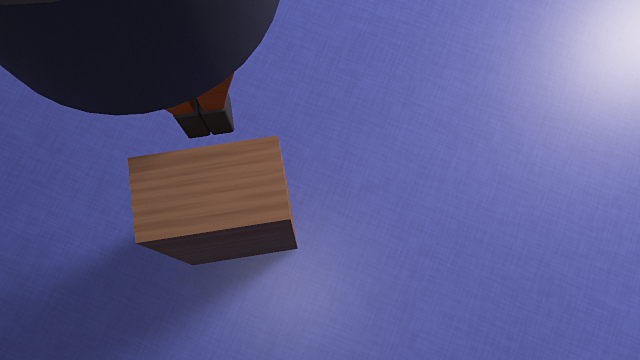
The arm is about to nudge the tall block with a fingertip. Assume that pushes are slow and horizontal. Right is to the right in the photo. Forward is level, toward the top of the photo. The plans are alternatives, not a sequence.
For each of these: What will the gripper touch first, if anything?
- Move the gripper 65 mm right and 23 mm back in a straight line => The tall block
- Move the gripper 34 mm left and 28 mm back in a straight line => The tall block
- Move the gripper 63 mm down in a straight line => Nothing
